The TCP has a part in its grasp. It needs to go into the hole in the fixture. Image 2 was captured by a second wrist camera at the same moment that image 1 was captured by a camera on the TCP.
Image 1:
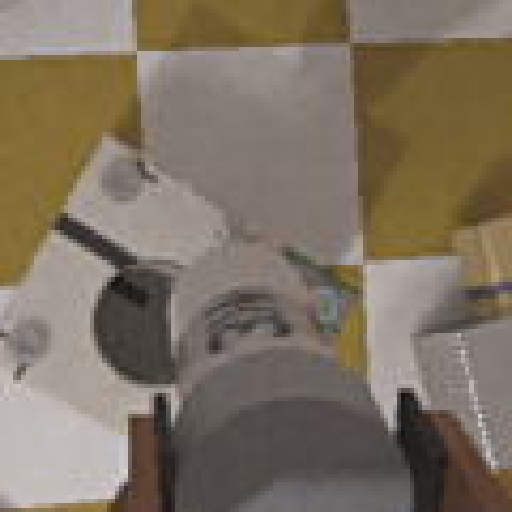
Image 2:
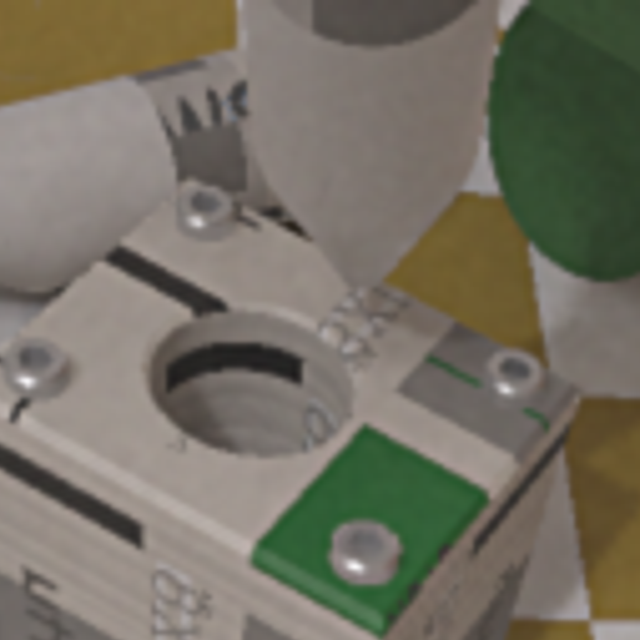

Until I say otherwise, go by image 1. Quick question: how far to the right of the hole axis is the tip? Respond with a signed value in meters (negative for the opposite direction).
0.010
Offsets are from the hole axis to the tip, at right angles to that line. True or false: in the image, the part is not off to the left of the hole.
True
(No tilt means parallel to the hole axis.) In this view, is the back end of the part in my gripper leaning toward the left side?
Yes
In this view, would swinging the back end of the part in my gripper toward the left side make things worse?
Yes
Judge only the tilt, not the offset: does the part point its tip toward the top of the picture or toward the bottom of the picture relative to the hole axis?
Up
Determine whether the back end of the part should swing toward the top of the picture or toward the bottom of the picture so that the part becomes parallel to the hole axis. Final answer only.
Up
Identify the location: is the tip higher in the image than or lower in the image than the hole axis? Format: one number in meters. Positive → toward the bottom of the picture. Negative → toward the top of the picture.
-0.007
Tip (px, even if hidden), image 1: [227, 272]
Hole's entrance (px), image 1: [157, 322]
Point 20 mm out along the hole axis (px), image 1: [178, 318]
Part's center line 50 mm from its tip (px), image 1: [265, 409]
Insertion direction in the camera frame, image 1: [-0.16, -0.10, 0.98]
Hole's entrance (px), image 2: [252, 376]
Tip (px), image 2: [362, 264]
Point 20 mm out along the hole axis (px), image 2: [268, 155]
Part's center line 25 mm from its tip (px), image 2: [369, 41]
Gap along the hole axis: 0.007 m
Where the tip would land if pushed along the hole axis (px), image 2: [352, 336]
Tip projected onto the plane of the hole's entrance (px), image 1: [218, 275]
